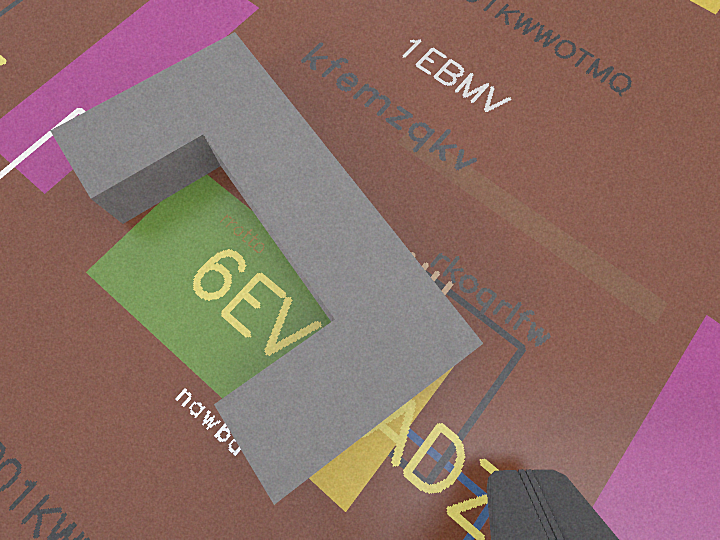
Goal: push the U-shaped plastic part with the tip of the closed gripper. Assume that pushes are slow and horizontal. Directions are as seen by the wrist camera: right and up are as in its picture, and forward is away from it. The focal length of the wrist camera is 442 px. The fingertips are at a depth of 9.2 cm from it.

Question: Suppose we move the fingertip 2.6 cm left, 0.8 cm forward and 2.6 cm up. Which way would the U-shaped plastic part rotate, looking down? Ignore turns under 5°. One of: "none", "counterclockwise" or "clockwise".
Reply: none

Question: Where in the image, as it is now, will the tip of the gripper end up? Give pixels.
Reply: (395, 345)

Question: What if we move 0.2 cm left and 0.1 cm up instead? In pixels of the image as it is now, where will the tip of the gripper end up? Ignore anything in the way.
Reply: (515, 473)

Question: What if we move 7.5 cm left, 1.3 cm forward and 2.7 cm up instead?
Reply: (190, 335)

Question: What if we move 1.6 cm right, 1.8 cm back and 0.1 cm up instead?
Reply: (658, 523)

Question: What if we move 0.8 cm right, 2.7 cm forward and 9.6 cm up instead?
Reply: (516, 74)
